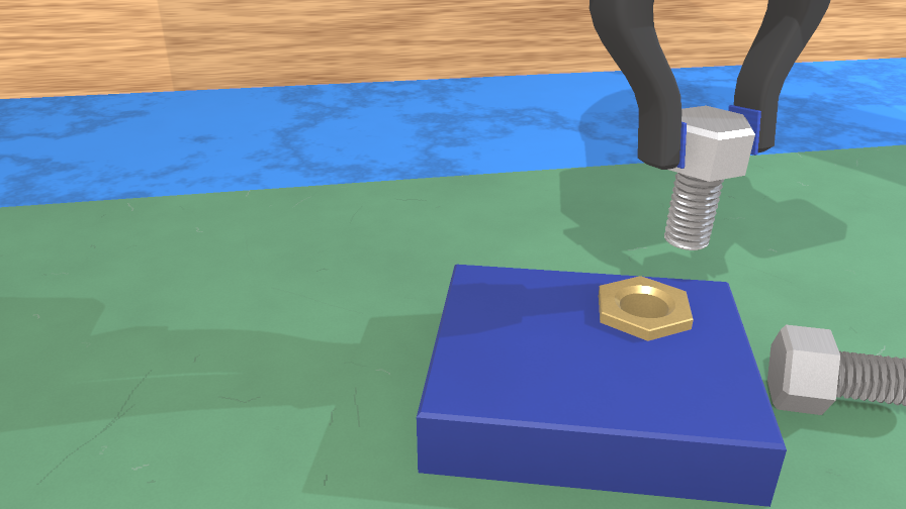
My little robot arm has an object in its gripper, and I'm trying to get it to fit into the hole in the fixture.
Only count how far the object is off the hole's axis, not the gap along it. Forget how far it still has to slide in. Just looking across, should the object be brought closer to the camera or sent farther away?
closer
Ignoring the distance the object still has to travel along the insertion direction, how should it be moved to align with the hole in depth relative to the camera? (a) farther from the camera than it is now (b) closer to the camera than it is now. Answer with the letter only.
b
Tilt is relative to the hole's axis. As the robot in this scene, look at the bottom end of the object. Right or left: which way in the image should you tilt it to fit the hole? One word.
right
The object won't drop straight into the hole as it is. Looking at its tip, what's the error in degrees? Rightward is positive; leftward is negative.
-2°
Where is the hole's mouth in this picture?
(644, 301)
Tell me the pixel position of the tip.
(686, 239)
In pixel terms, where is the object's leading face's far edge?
(687, 230)
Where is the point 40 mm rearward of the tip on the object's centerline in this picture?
(708, 133)
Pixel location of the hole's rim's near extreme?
(642, 314)
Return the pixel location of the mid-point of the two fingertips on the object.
(706, 157)
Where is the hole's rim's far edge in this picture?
(647, 289)
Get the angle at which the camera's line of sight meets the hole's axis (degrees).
58°
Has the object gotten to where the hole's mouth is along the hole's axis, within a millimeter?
No
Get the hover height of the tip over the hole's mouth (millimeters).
16.1 mm
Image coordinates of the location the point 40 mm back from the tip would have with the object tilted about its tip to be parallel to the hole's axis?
(704, 133)
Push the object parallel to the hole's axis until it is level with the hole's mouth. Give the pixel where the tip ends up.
(679, 278)
